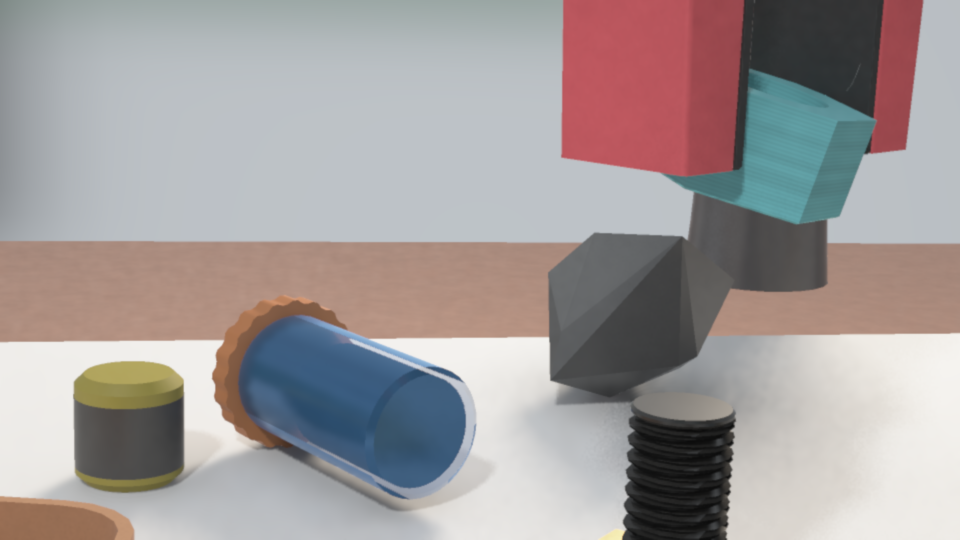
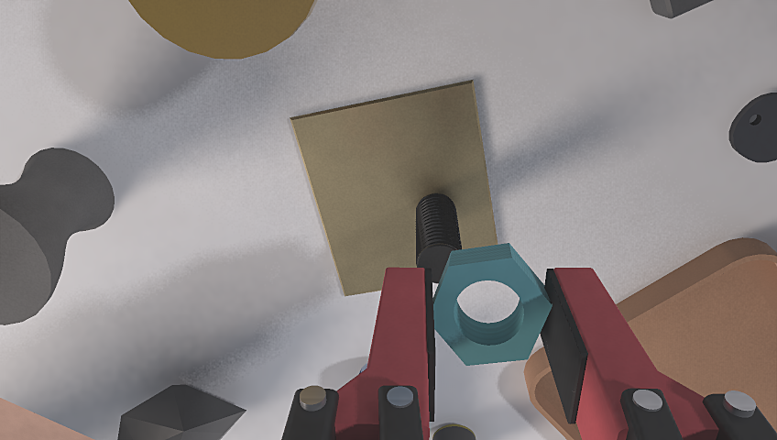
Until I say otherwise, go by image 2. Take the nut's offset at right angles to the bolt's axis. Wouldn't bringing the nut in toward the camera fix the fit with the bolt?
No

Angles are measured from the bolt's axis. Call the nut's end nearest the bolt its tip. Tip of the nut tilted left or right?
Right

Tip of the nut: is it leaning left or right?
Right.

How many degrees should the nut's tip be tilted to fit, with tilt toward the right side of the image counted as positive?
-4°

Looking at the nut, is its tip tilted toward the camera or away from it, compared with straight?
away

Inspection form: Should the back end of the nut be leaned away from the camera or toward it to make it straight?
The back end should be leaned 15° away from the camera.

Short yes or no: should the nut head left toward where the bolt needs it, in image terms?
Yes
